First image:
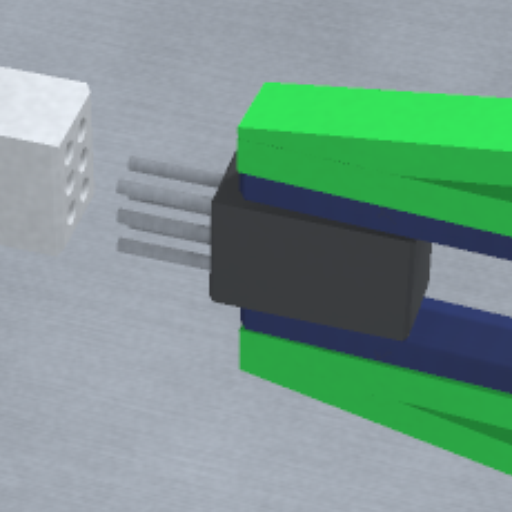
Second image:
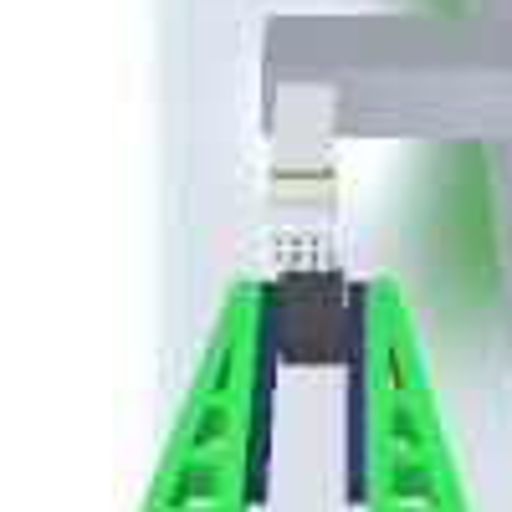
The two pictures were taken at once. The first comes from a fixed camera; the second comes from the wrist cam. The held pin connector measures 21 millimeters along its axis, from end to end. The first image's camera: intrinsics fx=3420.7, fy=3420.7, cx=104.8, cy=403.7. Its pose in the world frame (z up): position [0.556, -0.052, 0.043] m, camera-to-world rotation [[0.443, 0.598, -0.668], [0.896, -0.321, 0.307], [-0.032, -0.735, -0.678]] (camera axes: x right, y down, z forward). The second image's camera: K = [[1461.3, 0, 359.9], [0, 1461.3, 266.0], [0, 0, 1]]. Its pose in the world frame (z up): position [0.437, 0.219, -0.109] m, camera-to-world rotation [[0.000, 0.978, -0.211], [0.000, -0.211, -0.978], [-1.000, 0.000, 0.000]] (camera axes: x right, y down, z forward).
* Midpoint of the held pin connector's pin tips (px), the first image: (124, 203)
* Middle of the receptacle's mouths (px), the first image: (77, 171)
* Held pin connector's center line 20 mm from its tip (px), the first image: (413, 262)
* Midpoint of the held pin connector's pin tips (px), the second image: (313, 261)
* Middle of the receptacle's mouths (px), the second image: (297, 249)
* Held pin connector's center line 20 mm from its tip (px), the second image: (313, 345)
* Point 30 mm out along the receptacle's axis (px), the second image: (289, 384)
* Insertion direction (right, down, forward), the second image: [0.00, -0.55, 0.83]
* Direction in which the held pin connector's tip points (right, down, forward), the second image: [-0.03, -0.53, 0.85]
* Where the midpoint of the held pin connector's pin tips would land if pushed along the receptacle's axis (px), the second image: (313, 248)
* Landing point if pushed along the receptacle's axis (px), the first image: (79, 194)

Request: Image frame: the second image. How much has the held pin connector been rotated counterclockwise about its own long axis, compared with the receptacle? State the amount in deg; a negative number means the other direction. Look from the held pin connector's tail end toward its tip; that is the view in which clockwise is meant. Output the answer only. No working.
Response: 0

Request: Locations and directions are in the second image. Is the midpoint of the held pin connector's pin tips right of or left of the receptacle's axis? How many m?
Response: Right, 0.0022 m

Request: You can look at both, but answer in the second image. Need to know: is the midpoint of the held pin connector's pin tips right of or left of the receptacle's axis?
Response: Right

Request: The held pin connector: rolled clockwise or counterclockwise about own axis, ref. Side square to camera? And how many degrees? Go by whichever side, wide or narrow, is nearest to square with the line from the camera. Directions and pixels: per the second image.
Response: Hard to tell from this view: somewhere between 23 degrees clockwise and 10 degrees counterclockwise. I'd look again from closer, or from another side.
